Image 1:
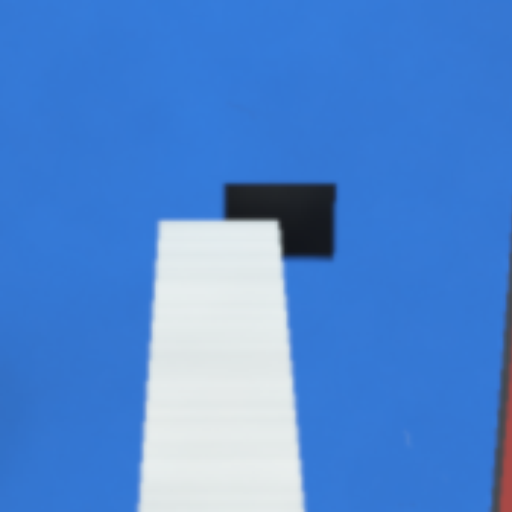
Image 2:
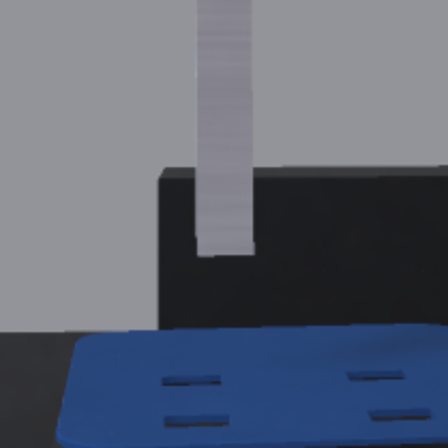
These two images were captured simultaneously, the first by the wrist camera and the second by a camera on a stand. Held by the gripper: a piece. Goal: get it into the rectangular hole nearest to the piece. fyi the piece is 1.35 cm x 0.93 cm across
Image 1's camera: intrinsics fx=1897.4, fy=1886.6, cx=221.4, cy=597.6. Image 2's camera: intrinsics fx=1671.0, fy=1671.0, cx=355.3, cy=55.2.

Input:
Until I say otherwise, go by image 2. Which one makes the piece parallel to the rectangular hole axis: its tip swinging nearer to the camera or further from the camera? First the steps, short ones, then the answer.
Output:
If it were straight, the piece would be seen about 82° from end-on
It's seen about 84° from end-on
Its tail end leans 84 - 82 = 2° further from the camera, so its tip points nearer to the camera
Answer: further
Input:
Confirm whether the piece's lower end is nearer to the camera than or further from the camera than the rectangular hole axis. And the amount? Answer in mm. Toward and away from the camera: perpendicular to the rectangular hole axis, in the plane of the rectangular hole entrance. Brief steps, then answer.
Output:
Image 2: tip at (224, 253), rectangular hole at (192, 380)
Image 1: tip at (219, 258), rectangular hole at (279, 223)
Let g be the gap along the axis, d the offset away from image 2's camera, and s the offset to the right in image 2
s ≈ 8.1 mm
In image 2 it looks 30.4 mm out along the axis: 0.98 g + 0.21 d = 30.4
In image 1 it looks 3.4 mm out along the axis: 0.3 g + 0.95 d - 0.13 s = 3.4
Solving: g = 32.2 mm, d = -5.5 mm
Answer: nearer, 5.5 mm
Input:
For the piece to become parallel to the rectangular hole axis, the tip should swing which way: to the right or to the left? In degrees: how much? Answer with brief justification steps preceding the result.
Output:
Tip at (224, 253)
50 mm back along its center line: (223, 49)
If it were straight, that would be at (224, 49)
The difference has a component of 0.7 px to the left
At about 4.09 px/mm, that's 0.7 / 4.09 = 0.2 mm
Its tail end leans asin(0.2 / 50) = 0° that way
Answer: 0°
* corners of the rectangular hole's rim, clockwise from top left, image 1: (223, 183), (336, 183), (334, 261), (223, 261)
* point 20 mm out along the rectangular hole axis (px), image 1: (283, 271)
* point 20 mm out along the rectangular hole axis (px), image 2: (191, 300)
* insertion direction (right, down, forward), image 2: [0.00, 1.00, 0.02]
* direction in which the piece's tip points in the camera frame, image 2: [0.01, 1.00, -0.01]
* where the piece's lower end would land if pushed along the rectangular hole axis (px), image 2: (225, 384)
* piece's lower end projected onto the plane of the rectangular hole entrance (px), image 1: (218, 180)
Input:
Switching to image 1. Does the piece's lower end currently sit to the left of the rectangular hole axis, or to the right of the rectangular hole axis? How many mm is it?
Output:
left, 7.6 mm
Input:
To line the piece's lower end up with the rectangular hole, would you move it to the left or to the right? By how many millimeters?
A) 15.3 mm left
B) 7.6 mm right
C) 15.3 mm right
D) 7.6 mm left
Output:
B
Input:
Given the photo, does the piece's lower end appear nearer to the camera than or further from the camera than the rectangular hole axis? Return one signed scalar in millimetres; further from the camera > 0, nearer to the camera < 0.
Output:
-6.1
